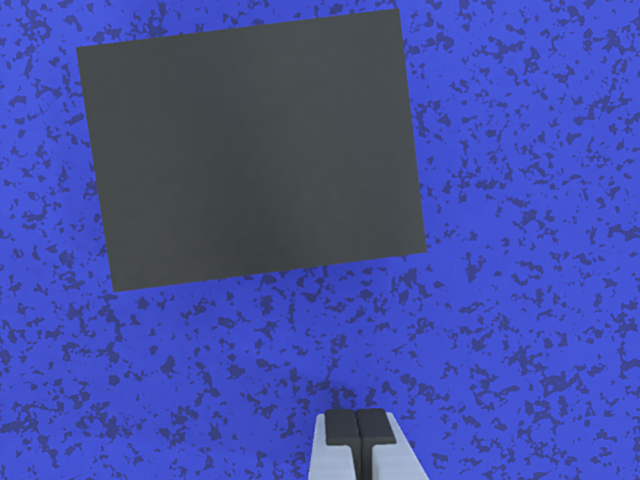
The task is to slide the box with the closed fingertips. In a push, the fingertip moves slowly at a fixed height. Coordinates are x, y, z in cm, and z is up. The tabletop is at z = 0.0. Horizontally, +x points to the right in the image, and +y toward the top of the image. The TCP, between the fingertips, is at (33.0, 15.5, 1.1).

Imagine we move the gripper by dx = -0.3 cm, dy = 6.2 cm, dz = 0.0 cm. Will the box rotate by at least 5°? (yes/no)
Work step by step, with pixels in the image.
The push goes from (355, 451) to (344, 217).
In the image, it goes mostly up.
The center of mass is at (263, 162).
The push's line passes right of the center of mass.
Pushing up, right of the center of mass, turns it counterclockwise.
Answer: yes

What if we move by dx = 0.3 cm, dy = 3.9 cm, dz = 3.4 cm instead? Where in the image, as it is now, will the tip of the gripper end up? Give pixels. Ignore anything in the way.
(395, 351)

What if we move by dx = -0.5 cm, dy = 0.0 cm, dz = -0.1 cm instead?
(334, 450)
